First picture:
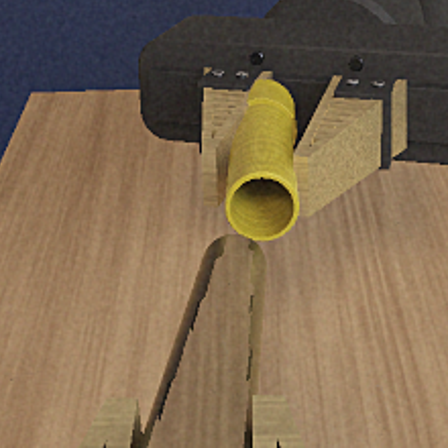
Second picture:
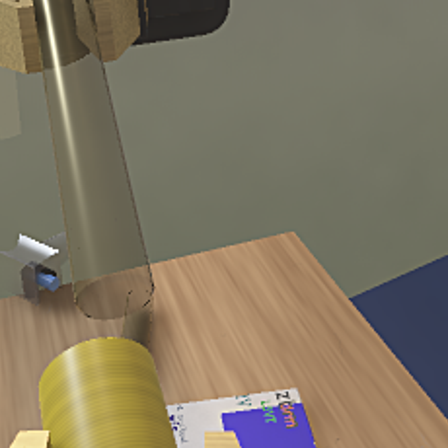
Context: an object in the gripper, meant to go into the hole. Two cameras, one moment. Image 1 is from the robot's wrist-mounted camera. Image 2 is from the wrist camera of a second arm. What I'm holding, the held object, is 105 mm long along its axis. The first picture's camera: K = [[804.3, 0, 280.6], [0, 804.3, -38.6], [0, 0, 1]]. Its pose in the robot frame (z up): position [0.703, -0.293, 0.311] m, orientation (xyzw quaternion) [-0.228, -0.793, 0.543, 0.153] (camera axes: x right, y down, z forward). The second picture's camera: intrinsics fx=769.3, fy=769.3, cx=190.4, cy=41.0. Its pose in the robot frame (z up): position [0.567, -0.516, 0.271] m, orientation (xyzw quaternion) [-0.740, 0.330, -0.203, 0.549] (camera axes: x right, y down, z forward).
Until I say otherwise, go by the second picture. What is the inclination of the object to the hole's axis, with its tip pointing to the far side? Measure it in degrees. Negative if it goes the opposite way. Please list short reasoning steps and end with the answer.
Tip at [116, 300]
50 mm back along its center line: [79, 101]
If it were straight, that would be at [77, 141]
The difference has a component of 41.7 px to the near side
At about 3.55 px/mm, that's 41.7 / 3.55 = 11.7 mm
Its rear end leans asin(11.7 / 50) = 14° that way, so its tip points to the far side
So: 14

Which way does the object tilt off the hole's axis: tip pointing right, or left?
Left

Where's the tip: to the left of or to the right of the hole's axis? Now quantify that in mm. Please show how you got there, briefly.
Tip at [116, 300], hole at [97, 377]
Gap along the axis ≈ 18.3 mm
Pushed straight in, it lands at [137, 386]
Its miss has a component of 37.4 px right
Scale that way ≈ 6.43 px/mm
Offset = 37.4 / 6.43 = 5.8 mm
So: 5.8 mm right

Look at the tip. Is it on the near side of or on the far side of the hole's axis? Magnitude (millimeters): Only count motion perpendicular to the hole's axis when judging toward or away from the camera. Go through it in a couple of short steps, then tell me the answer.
The second picture: tip at [116, 300], hole at [97, 377]
The first picture: tip at [234, 266], hole at [261, 207]
Let g be the gap along the axis, d the offset away from the second picture's camera, and s the offset to the right in the second picture
s ≈ 5.8 mm
In the second picture it looks 11.6 mm out along the axis: 0.79 g - 0.61 d + 0.02 s = 11.6
In the first picture it looks 12.3 mm out along the axis: 0.45 g + 0.89 d - 0.06 s = 12.3
Solving: g = 18.3 mm, d = 4.9 mm
So: 4.9 mm to the far side
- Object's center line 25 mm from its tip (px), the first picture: [226, 306]
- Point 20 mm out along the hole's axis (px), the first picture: [261, 251]
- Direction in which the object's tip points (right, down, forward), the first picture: [0.00, 0.07, 1.00]
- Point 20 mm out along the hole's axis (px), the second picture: [78, 283]
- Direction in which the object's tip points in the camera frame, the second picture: [0.24, 0.67, -0.71]
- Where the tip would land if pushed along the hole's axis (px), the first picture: [236, 225]
